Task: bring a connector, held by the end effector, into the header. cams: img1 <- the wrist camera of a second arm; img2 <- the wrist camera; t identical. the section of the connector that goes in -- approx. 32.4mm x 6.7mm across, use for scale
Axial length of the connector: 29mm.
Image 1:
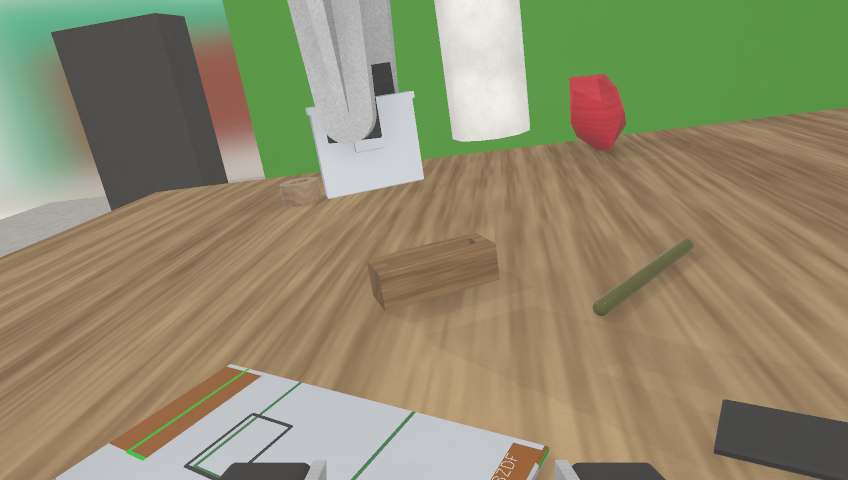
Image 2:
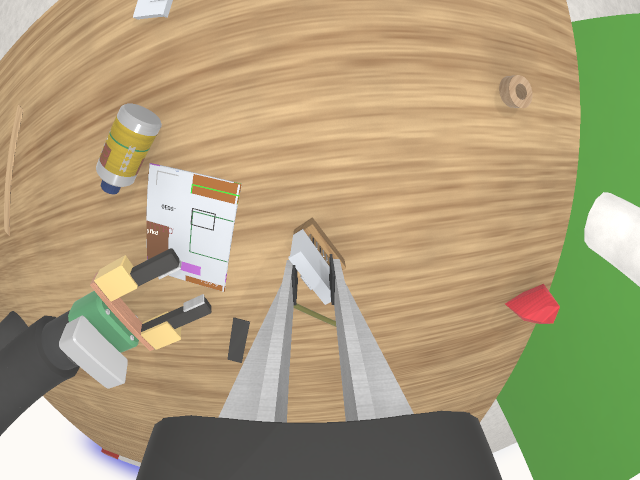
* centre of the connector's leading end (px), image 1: [375, 187]
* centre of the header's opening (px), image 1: [430, 251]
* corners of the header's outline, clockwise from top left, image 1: [383, 259], [468, 237], [477, 242], [388, 265]
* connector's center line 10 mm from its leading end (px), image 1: [369, 157]
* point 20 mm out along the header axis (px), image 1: [422, 195]
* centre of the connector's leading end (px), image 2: [313, 252]
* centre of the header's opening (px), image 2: [320, 253]
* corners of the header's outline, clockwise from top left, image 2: [302, 239], [310, 233], [337, 267], [329, 271]
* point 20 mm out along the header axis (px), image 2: [321, 268]
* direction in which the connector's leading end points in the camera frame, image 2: [-0.03, -0.43, 0.90]
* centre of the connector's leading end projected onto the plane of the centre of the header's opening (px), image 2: [313, 235]
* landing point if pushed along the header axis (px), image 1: [387, 258]
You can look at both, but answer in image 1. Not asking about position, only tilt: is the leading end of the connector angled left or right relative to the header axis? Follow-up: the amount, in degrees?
0°
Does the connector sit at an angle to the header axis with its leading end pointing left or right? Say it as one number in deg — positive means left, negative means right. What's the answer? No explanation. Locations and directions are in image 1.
0
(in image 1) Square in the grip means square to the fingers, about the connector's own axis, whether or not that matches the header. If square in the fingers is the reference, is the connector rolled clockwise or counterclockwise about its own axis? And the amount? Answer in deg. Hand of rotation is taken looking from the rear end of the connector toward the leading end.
counterclockwise, 32°
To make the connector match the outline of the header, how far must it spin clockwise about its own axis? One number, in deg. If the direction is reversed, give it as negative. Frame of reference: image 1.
-3
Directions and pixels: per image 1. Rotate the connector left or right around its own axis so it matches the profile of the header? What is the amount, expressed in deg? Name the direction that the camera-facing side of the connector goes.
right, 3°
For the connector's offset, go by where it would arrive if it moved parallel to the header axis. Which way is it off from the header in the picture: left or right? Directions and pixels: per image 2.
Left
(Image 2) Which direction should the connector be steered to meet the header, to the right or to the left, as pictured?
It should be steered to the right.
